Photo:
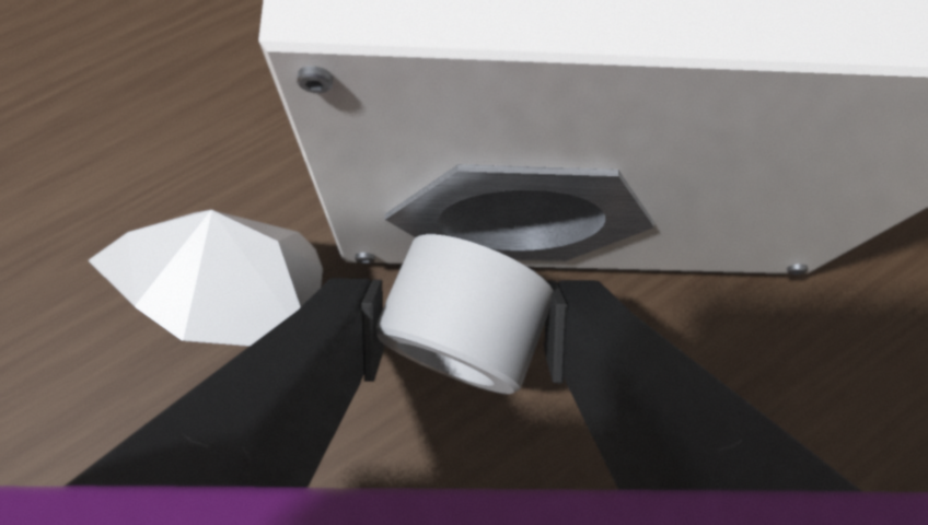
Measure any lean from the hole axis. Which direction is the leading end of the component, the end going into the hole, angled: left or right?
right
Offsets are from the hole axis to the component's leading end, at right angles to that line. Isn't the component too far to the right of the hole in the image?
No
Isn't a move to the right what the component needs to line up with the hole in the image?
Yes
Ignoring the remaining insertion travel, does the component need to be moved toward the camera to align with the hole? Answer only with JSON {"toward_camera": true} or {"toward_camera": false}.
{"toward_camera": true}
